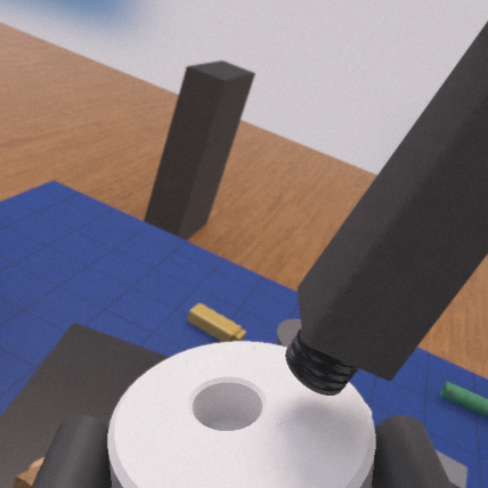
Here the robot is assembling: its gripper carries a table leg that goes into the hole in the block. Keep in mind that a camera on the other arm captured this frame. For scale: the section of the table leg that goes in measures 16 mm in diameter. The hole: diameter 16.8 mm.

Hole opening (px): (227, 402)
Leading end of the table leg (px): (313, 370)
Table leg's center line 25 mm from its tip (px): (372, 290)
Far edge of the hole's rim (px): (230, 379)
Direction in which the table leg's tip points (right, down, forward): [-0.46, 0.80, 0.39]
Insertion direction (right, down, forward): [0.00, 0.93, 0.38]
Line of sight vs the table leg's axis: 57°
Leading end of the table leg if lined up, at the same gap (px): (227, 368)
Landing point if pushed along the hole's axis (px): (311, 404)
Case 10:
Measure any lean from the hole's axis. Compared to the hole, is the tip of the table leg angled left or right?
Left.
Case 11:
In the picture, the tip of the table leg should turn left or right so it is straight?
right
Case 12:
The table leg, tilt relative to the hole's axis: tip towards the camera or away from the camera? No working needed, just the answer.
Away
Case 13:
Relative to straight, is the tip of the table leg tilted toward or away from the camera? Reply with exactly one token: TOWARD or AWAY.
AWAY
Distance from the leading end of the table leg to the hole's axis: 20.0 mm
